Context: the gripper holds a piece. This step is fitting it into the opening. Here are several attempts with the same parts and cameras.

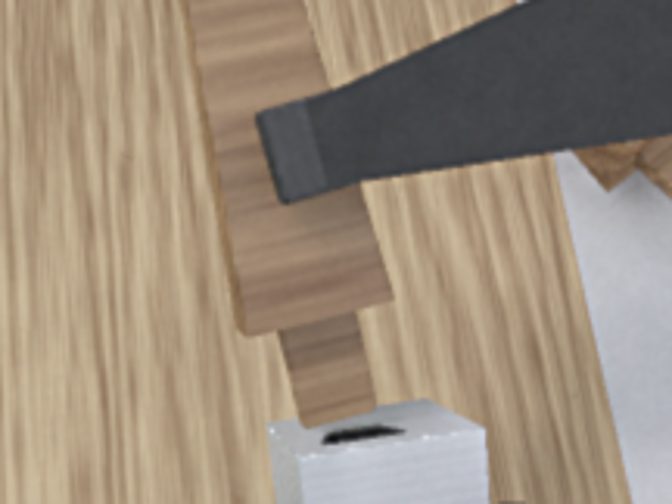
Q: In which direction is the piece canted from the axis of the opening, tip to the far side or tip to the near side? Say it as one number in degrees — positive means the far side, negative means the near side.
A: 0.6

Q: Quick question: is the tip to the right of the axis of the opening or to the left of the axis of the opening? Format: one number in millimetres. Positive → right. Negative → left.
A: -3.9

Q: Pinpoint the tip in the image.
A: (336, 416)

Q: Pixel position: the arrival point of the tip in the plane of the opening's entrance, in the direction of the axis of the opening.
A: (338, 436)

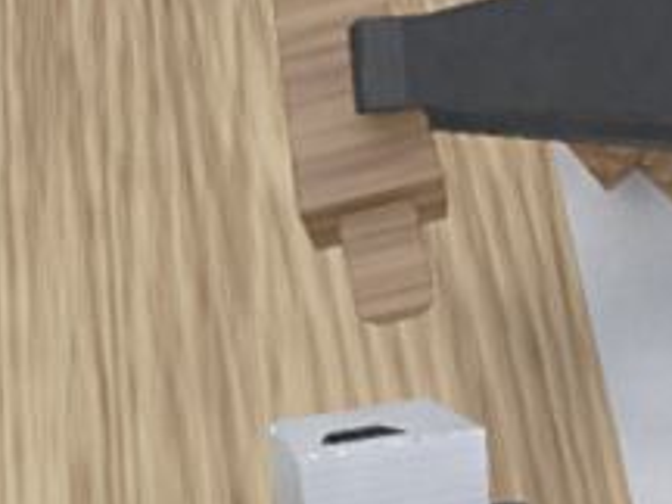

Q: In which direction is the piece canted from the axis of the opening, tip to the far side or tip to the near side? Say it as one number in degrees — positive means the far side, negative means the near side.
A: -23.3

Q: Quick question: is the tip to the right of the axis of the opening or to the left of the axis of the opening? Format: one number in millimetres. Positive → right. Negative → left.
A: 9.2

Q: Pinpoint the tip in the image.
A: (399, 315)

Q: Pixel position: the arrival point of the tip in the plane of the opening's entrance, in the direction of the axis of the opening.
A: (408, 426)

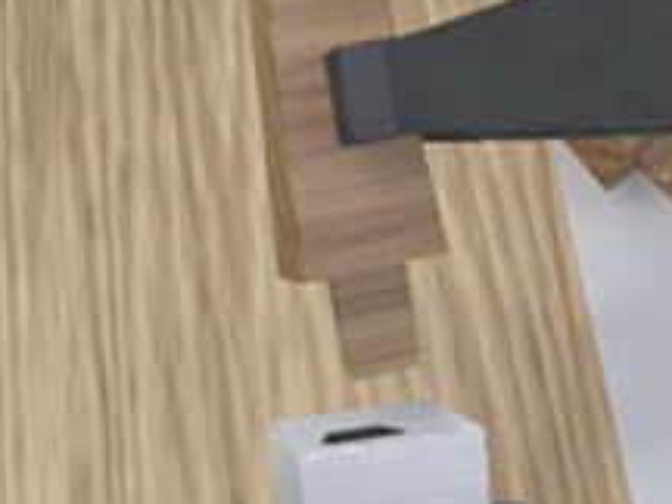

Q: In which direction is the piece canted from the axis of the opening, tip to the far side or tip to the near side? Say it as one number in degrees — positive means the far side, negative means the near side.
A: 1.8

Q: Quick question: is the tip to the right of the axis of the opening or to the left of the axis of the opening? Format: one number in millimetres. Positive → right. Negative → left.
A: 4.7

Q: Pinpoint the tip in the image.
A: (378, 370)

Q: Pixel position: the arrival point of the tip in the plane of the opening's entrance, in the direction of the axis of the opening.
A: (384, 430)

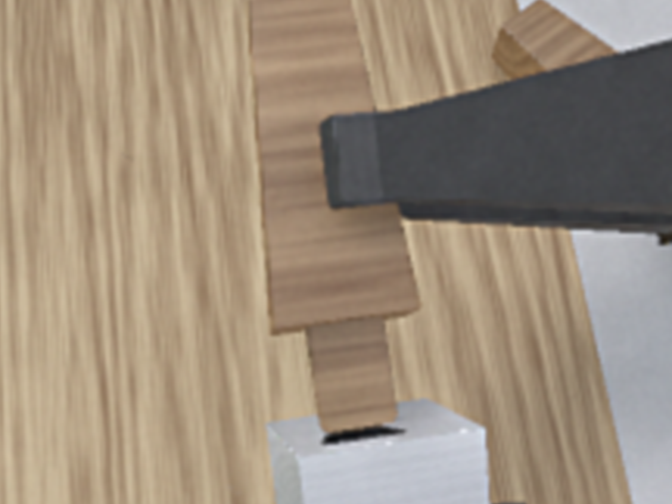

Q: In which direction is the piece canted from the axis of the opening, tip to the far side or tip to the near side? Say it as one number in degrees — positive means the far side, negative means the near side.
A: -10.9

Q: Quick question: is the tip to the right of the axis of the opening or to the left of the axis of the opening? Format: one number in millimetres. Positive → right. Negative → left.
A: -0.2

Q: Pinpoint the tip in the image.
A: (357, 426)

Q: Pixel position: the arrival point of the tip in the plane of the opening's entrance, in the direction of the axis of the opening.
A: (358, 434)

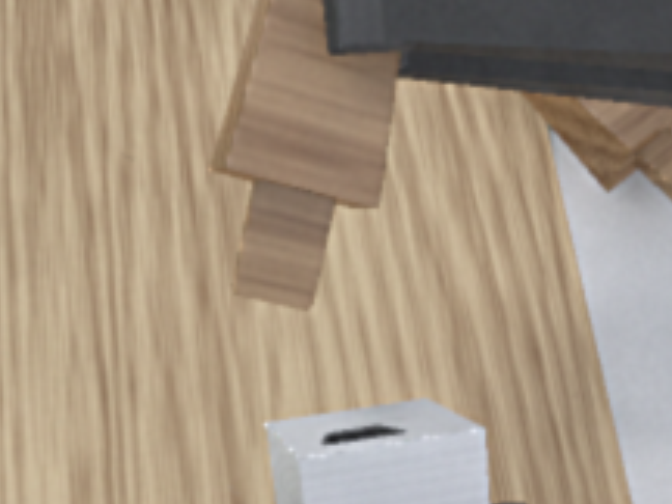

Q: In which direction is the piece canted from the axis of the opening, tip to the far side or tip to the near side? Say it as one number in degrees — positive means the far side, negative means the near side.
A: -3.0

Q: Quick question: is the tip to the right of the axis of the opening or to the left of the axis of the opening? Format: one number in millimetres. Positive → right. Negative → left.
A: -13.7

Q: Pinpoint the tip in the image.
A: (268, 301)

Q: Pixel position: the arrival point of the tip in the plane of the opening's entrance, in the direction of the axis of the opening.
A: (285, 444)
